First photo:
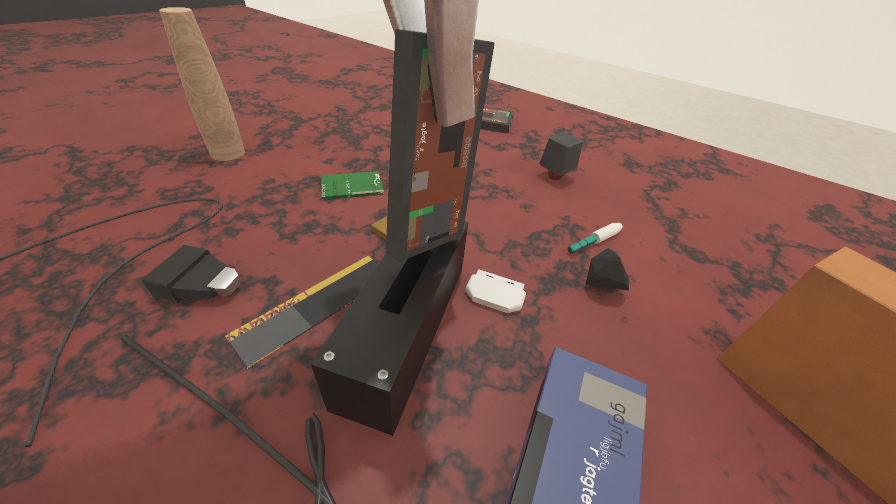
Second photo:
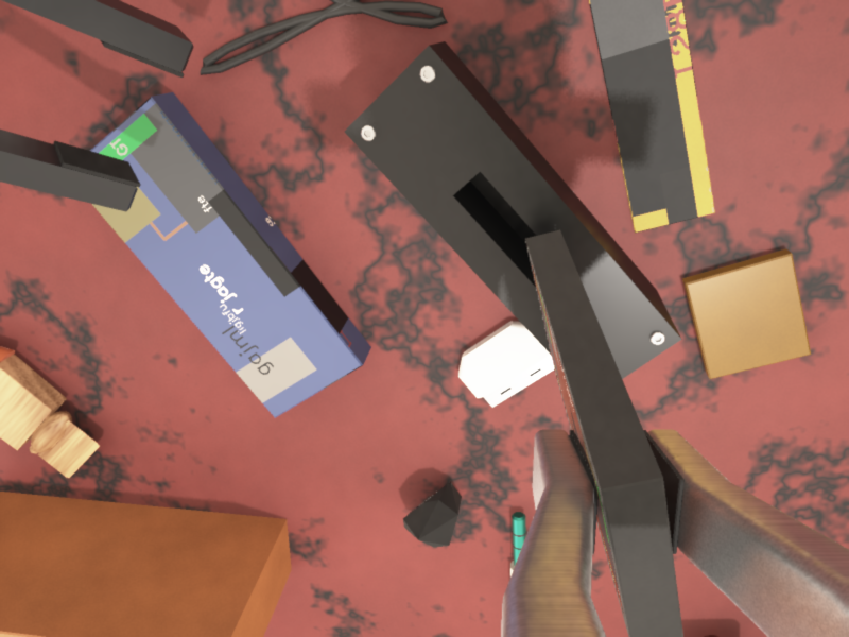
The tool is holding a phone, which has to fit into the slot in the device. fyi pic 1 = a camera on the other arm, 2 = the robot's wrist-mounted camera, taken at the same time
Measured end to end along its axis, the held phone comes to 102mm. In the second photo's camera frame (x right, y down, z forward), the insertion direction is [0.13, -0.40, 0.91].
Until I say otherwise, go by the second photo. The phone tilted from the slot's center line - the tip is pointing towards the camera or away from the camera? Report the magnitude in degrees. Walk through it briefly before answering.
If it were straight, the phone would be seen about 22° from end-on
It's seen about 32° from end-on
Its rear end leans 32 - 22 = 10° away from the camera, so its tip points towards the camera
=> towards, 10 degrees
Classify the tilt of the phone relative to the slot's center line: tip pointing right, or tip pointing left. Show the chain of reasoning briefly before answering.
Tip at x=556, y=301
50 mm back along its center line: x=589, y=400
If it were straight, that would be at x=565, y=377
The difference has a component of 22.7 px right
At about 4.08 px/mm, that's 22.7 / 4.08 = 5.6 mm
Its rear end leans asin(5.6 / 50) = 6° that way, so its tip points left
=> left
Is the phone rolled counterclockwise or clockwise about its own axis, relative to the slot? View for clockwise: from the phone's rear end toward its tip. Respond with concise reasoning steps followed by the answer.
Across its tip, its midline runs from x=539, y=305 to x=572, y=297
Matched to the slot, that would run from x=543, y=311 to x=569, y=291
So it's rolled about 28° clockwise
=> clockwise
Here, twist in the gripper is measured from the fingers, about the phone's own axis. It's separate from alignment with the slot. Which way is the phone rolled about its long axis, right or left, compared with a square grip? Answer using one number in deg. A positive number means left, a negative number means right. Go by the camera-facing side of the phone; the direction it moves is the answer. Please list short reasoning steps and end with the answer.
Across its tip, its midline runs from x=539, y=305 to x=572, y=297
Square in the fingers, that would run from x=539, y=301 to x=572, y=301
So it's rolled about 16° left
=> 16
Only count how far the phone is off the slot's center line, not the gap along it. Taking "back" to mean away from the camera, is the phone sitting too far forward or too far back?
too far back
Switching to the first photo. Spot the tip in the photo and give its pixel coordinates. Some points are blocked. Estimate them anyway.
x=426, y=244
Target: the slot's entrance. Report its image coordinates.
x=407, y=277
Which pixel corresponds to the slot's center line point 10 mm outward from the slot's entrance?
x=407, y=263
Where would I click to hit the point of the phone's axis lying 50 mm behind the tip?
x=435, y=157
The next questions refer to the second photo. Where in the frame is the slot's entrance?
x=518, y=241
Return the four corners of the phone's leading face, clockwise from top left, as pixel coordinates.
x=525, y=238, x=559, y=229, x=584, y=358, x=553, y=365
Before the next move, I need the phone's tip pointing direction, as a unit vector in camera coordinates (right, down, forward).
[0.00, -0.52, 0.85]
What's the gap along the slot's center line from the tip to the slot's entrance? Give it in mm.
6.5 mm
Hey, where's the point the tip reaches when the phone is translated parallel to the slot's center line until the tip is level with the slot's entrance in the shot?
x=555, y=294
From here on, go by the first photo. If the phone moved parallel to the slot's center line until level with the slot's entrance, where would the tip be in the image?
x=425, y=253
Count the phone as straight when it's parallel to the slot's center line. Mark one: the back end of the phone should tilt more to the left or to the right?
left
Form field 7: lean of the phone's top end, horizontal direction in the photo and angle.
Right, 4°
